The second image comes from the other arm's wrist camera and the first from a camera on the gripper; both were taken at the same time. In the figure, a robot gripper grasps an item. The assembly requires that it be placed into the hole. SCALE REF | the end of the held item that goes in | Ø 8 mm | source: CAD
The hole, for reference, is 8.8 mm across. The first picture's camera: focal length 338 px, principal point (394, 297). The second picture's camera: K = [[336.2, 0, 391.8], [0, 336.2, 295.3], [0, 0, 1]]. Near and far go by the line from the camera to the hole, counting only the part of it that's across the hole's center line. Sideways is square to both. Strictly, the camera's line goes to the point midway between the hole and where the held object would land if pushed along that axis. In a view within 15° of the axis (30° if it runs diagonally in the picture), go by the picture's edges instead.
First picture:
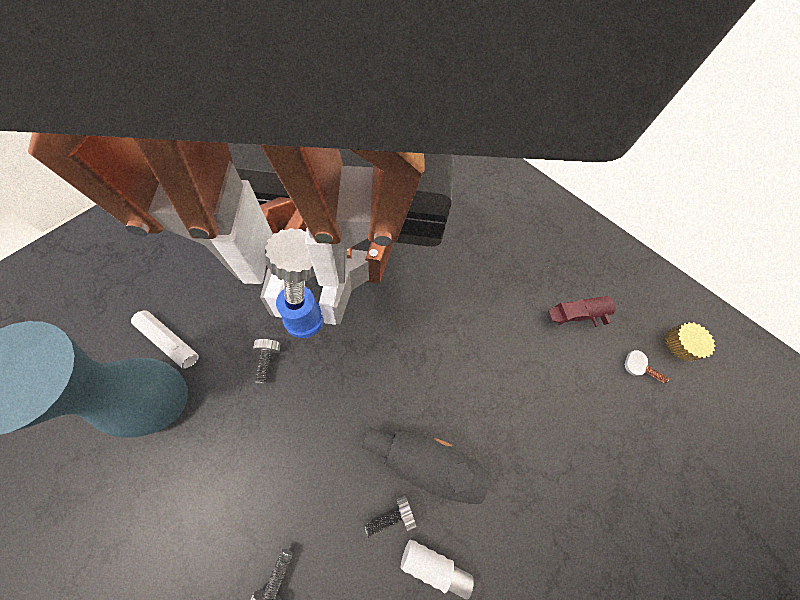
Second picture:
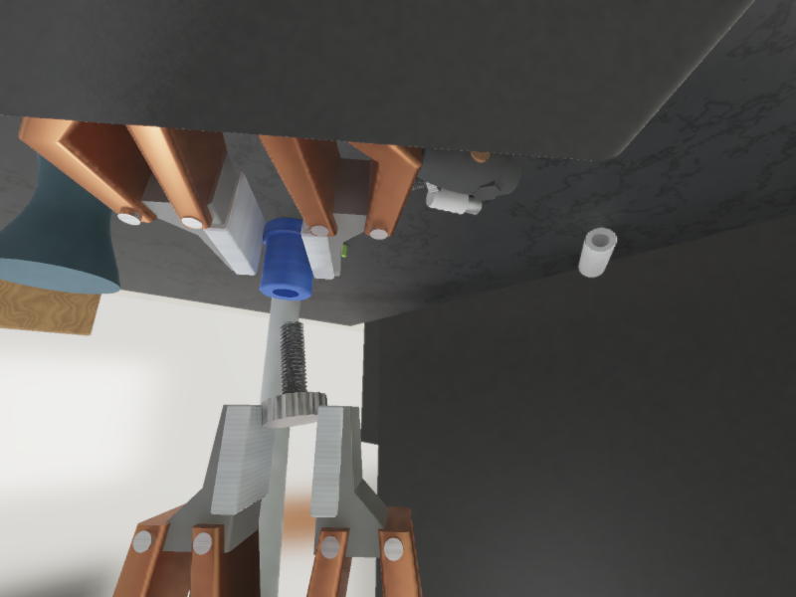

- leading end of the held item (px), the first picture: (294, 296)
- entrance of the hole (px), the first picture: (294, 301)
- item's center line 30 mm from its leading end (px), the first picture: (294, 251)
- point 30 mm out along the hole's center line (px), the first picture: (277, 267)
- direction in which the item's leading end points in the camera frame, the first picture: [-0.24, 0.52, 0.82]
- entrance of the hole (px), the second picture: (285, 293)
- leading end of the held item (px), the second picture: (292, 325)
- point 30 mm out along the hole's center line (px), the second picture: (275, 383)
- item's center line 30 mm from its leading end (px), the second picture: (295, 417)
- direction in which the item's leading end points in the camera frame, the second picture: [-0.17, -0.88, 0.45]
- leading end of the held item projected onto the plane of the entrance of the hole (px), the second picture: (295, 295)
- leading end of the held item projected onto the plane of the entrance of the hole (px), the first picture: (299, 306)

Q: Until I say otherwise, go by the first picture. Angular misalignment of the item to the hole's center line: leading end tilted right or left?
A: left

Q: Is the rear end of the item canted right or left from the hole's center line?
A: right

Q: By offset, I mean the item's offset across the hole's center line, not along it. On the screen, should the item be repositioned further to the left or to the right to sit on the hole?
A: It should be repositioned further to the left.

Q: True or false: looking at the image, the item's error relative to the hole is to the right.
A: True

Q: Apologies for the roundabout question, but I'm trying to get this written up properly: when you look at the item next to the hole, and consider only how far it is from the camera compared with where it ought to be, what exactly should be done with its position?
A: Move it farther from the camera

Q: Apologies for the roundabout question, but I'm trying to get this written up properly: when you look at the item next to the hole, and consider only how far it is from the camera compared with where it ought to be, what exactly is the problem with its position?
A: It's too close to the camera

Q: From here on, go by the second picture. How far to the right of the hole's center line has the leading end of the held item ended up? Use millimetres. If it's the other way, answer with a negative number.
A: +3.2
